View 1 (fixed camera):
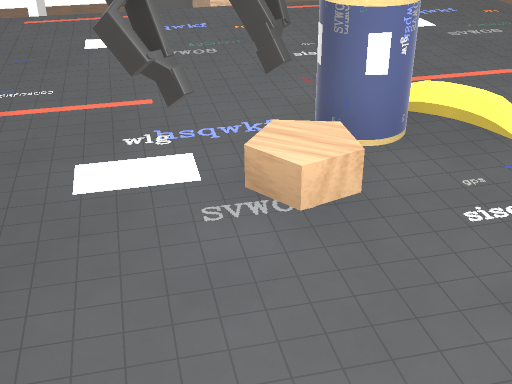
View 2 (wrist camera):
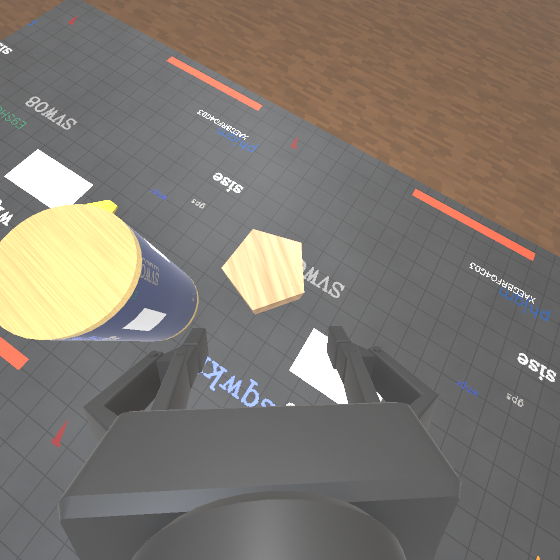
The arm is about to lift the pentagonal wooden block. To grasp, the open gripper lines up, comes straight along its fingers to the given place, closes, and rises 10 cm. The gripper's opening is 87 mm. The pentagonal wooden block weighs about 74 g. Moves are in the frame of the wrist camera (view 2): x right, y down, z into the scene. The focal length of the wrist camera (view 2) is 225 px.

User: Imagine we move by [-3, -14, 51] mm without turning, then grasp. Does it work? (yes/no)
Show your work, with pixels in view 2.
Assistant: Open fingertips: [221, 312] and [312, 311]
Their height above the table: 11 mm
Way in: clear.
The fingers overlap it by 16 mm from their tips.
They meet a corner or a slope.
That's too steep for friction to hold.
Answer: no
